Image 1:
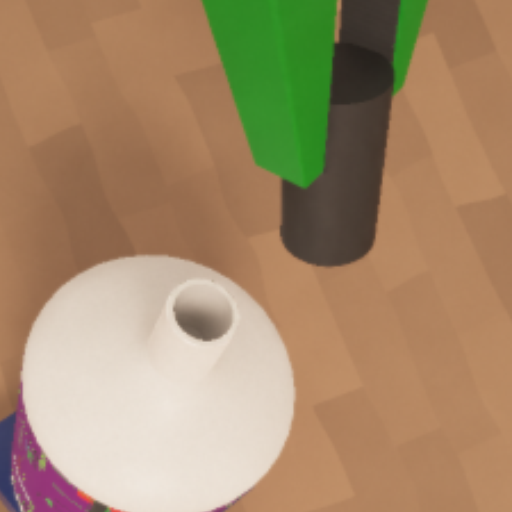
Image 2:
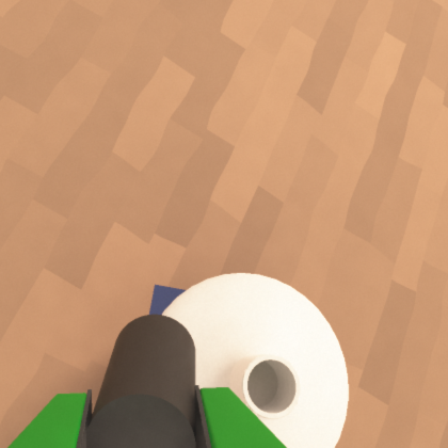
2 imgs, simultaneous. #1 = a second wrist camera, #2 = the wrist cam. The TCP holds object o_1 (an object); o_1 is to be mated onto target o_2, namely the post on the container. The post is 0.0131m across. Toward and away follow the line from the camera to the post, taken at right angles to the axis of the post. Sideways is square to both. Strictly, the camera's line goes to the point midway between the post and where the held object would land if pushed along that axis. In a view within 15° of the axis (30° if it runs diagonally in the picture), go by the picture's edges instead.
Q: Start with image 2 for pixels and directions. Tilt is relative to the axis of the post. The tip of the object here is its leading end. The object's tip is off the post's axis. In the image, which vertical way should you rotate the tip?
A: Down
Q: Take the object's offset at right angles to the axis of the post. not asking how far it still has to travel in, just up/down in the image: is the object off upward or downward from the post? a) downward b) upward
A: b
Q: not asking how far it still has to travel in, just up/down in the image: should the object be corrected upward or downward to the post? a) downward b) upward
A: a
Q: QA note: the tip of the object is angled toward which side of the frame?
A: Right
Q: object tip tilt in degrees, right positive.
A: 4
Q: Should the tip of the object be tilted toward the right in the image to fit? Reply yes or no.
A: no
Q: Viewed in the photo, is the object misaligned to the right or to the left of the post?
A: Left
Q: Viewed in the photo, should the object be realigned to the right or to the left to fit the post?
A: Right
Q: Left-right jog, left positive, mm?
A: -25.5 mm
